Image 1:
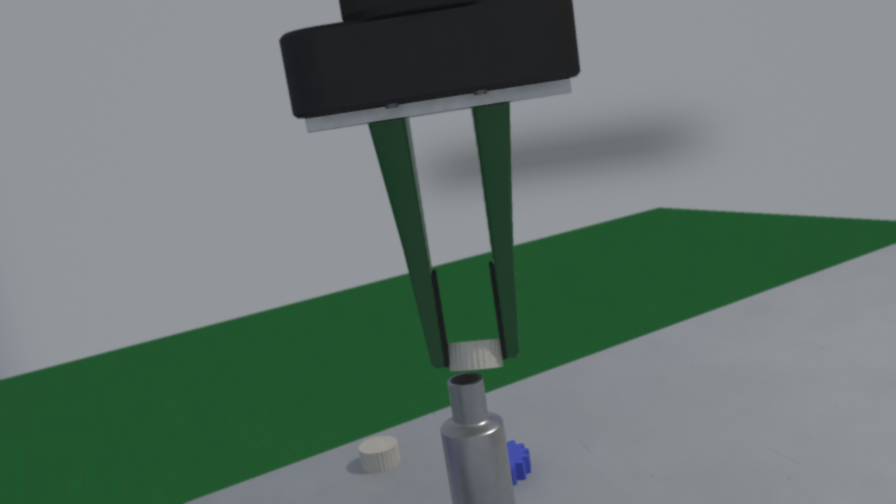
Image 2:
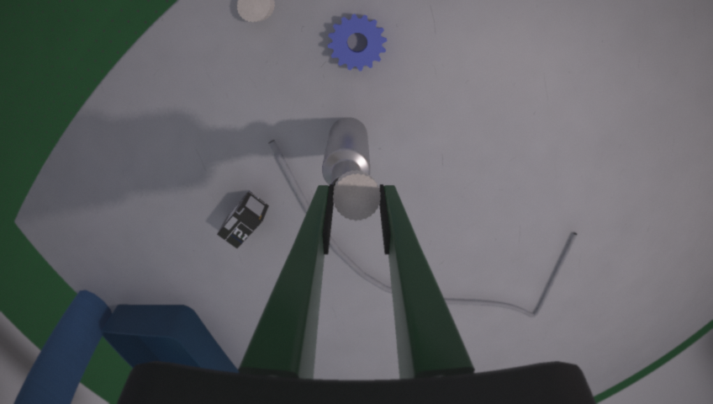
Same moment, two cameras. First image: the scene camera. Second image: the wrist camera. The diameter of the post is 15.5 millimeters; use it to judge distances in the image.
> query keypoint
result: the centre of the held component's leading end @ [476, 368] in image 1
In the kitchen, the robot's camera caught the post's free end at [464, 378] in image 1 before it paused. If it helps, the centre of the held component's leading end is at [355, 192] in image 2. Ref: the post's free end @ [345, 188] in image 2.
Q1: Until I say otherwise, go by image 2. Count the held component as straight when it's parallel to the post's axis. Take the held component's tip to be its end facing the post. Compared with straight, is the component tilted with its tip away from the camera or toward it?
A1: It's tilted with its tip away from the camera.
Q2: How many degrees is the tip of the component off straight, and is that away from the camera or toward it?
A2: 18°, away from the camera
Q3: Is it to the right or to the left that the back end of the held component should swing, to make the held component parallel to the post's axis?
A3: left
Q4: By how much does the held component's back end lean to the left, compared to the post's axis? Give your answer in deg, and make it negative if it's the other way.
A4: -2
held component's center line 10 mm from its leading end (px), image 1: [474, 345]
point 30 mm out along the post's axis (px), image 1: [454, 312]
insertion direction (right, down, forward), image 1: [0.15, 0.97, 0.19]
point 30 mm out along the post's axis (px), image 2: [343, 221]
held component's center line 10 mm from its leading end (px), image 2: [356, 196]
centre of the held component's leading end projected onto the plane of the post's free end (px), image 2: [355, 188]
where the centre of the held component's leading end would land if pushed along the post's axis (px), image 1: [477, 377]
